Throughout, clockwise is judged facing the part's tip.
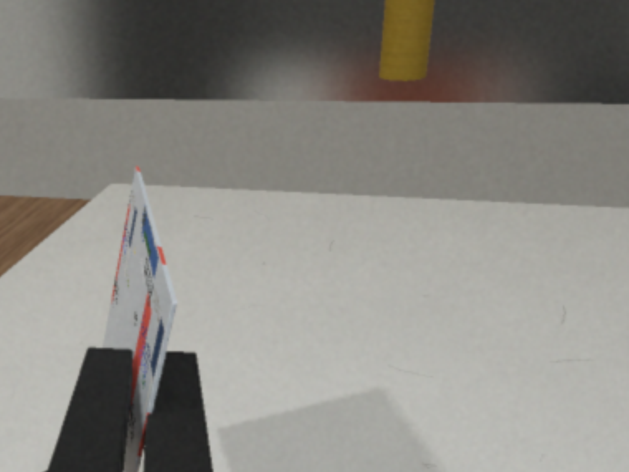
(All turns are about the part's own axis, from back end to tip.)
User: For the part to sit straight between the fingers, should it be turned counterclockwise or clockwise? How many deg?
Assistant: Clockwise, 9 deg

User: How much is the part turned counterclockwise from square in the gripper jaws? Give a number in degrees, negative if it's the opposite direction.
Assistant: 9
